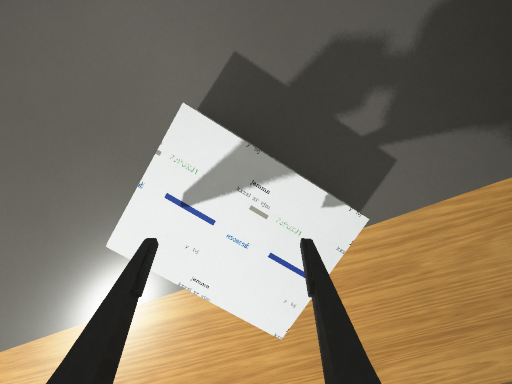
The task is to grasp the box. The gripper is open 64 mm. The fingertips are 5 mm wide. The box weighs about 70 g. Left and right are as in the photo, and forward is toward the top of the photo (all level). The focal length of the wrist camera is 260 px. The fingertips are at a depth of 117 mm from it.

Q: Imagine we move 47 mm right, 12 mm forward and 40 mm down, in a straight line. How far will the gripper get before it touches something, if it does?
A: About 24 mm

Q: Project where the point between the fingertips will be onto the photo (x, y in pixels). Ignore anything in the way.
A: [314, 195]

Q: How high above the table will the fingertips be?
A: 7 mm

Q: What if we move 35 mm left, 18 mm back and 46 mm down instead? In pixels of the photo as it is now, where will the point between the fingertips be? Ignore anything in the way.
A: [181, 239]

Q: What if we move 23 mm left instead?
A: [178, 241]

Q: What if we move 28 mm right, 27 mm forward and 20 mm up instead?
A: [302, 191]
